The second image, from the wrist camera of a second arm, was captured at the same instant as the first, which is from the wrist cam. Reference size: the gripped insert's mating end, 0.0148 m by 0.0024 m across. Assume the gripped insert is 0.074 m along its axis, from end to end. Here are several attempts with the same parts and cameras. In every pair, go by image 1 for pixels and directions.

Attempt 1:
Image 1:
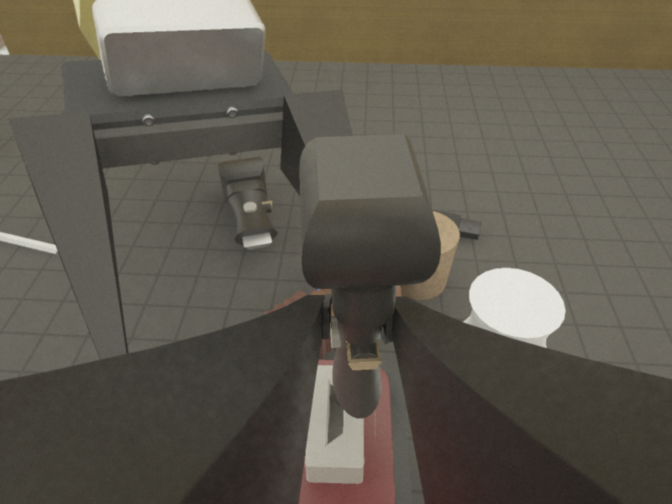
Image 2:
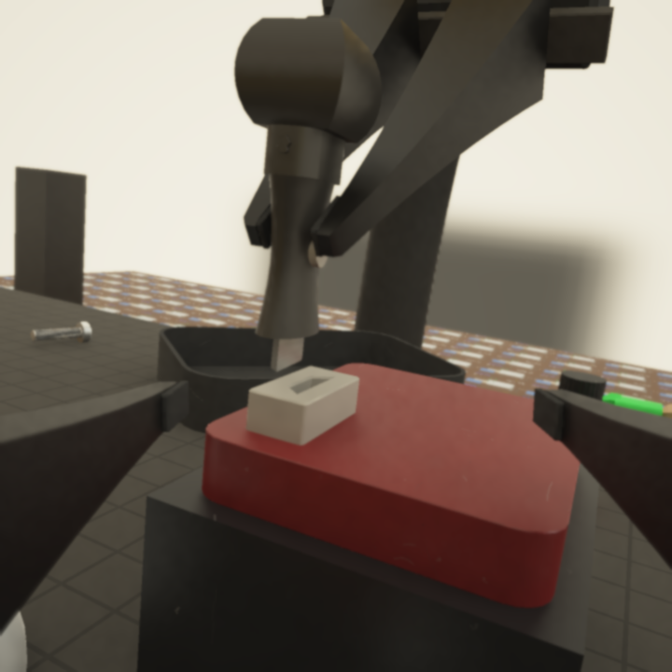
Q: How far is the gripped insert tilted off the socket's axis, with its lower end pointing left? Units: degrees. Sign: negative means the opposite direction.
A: 0
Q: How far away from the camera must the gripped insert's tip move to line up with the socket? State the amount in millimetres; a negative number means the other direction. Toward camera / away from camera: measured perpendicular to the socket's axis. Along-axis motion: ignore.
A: -3
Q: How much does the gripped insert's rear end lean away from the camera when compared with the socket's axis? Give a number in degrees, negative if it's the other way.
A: 0
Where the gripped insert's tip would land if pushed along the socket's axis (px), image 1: (355,403)

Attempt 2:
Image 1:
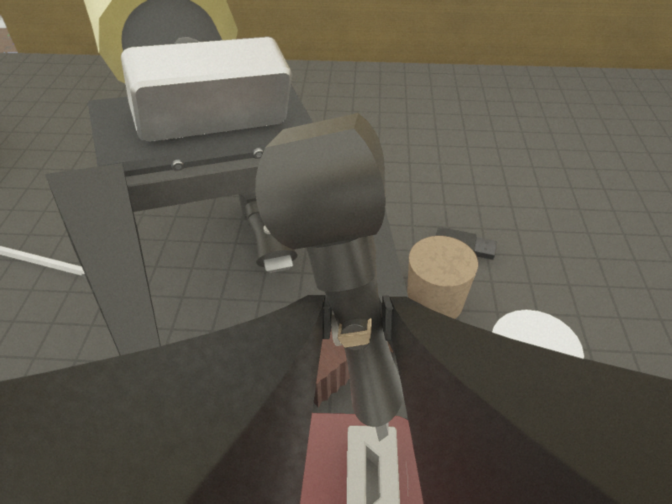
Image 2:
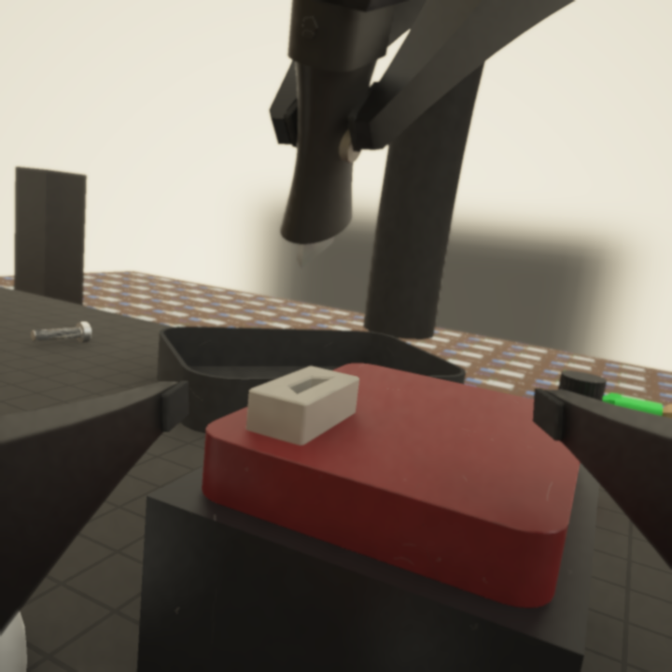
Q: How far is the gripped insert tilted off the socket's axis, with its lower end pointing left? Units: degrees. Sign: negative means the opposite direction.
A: -16
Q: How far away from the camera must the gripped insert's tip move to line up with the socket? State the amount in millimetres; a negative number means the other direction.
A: -2
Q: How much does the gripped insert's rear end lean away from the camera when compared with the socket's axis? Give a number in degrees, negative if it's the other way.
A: 23
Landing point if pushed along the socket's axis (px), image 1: (377,469)
